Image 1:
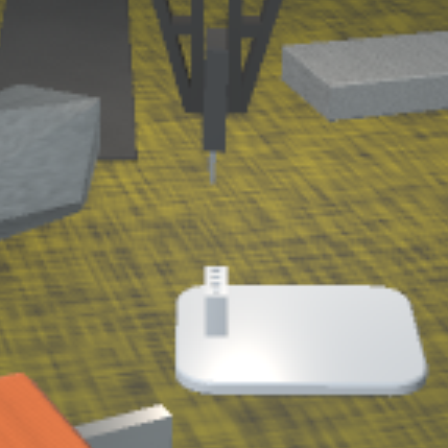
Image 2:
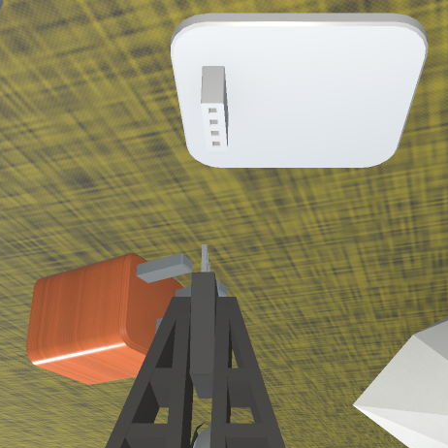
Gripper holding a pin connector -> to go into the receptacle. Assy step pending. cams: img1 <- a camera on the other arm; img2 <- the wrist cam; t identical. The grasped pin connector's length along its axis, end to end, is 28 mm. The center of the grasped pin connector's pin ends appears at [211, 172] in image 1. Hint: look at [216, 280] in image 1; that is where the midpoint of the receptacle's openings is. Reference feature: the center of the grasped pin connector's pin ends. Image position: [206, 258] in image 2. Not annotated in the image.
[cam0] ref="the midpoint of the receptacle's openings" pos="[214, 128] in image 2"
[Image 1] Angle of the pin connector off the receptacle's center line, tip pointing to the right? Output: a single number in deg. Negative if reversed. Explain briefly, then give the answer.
Tip at [211, 172]
20 mm back along its center line: [215, 77]
If it were straight, that would be at [213, 78]
The difference has a component of 2.6 px to the right
At about 5.06 px/mm, that's 2.6 / 5.06 = 0.5 mm
Its tail end leans asin(0.5 / 20) = 1° that way, so its tip points to the left
So: -1
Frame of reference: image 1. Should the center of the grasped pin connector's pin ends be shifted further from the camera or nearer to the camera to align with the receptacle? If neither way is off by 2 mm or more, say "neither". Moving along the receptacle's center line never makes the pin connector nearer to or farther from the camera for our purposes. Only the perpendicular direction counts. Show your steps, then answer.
Image 1: tip at [211, 172], receptacle at [216, 280]
Image 2: tip at [206, 258], receptacle at [214, 128]
Let g be the gap along the axis, d the offset away from image 1's camera, and s the offset to the right in image 1
s ≈ -1.3 mm
In image 1 it looks 21.9 mm out along the axis: 0.9 g + 0.44 d = 21.9
In image 2 it looks 25.6 mm out along the axis: 0.78 g - 0.63 d - 0.05 s = 25.6
Solving: g = 27.5 mm, d = -6.5 mm
So: Further
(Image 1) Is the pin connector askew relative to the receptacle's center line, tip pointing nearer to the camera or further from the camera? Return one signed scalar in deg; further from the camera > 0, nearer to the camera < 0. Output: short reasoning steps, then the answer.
If it were straight, the pin connector would be seen about 68° from end-on
It's seen about 69° from end-on
Its tail end leans 69 - 68 = 1° further from the camera, so its tip points nearer to the camera
So: -1
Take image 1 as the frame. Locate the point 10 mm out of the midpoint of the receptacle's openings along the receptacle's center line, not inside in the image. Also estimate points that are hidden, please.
[217, 238]
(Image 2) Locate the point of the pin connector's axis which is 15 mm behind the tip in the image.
[206, 325]
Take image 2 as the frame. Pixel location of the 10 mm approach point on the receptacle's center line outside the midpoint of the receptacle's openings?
[213, 167]
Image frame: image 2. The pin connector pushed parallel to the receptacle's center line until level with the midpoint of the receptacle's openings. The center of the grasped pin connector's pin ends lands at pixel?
[210, 147]
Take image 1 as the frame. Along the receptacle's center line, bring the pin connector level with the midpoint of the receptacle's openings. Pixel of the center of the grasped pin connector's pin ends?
[209, 294]
